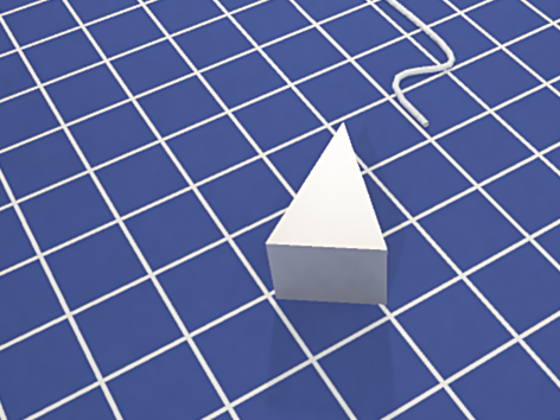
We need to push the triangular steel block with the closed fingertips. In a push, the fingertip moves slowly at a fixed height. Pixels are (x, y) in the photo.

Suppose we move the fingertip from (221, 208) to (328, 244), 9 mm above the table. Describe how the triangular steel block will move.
It slides along with almost no turn.
